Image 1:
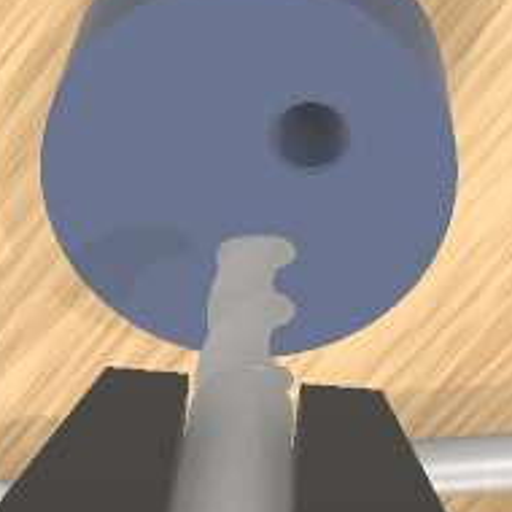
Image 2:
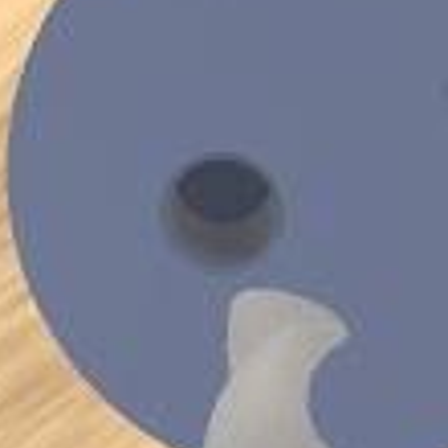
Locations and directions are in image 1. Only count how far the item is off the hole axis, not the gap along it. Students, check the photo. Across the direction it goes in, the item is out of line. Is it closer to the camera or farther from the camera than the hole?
Closer
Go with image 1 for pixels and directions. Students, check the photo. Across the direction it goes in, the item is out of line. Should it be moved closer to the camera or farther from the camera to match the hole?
Farther
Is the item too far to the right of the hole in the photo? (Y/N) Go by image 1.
N
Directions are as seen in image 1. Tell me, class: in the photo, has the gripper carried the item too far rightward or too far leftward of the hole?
It has carried it too far leftward.
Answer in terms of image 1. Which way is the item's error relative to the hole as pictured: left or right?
Left
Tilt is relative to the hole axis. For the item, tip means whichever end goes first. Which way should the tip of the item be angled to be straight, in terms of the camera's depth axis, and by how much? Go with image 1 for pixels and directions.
Toward the camera, 12°
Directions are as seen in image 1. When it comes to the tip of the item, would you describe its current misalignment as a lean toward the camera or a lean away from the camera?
Away
